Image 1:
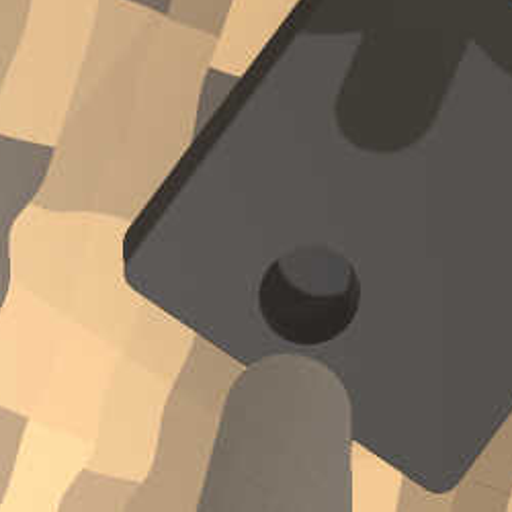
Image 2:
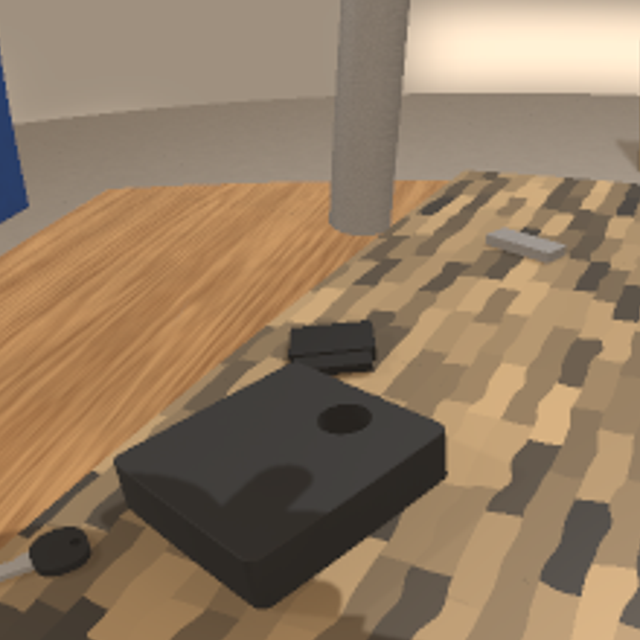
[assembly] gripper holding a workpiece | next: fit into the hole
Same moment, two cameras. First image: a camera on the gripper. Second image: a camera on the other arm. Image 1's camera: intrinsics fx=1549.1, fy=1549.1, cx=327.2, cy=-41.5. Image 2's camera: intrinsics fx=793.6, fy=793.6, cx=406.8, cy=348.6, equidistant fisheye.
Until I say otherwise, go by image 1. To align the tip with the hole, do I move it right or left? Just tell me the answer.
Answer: Right

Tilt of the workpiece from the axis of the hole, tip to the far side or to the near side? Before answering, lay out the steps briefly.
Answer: Tip at [287, 417]
20 mm back along its center line: [280, 469]
If it were straight, that would be at [306, 483]
The difference has a component of 20.8 px to the near side
At about 8.0 px/mm, that's 20.8 / 8.0 = 2.6 mm
Its back end leans asin(2.6 / 20) = 7° that way, so its tip points to the far side
Answer: Far side

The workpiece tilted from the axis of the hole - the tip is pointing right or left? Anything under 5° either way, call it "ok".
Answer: Right

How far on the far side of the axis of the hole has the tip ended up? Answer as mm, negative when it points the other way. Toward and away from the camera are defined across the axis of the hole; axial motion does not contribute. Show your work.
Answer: Image 1: tip at [287, 417], hole at [309, 295]
Image 2: tip at [359, 222], hole at [344, 418]
Let g be the gap along the axis, d the offset away from image 1's camera, and s the offset to the right in image 1
s ≈ -9.1 mm
In image 1 it looks 13.4 mm out along the axis: 0.33 g + 0.94 d + 0.05 s = 13.4
In image 2 it looks 52.2 mm out along the axis: 0.84 g + 0.53 d - 0.06 s = 52.2
Solving: g = 67.0 mm, d = -8.8 mm
Answer: -8.8
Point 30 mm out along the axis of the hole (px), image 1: [333, 355]
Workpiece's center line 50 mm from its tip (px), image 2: [372, 41]
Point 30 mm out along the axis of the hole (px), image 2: [334, 334]
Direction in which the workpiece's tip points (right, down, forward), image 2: [-0.09, 0.83, 0.55]
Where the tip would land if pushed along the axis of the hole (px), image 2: [378, 428]
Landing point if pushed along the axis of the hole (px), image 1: [244, 266]

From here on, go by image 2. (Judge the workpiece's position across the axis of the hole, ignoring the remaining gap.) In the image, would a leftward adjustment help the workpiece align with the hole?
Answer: Yes

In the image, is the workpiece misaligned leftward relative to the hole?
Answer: No
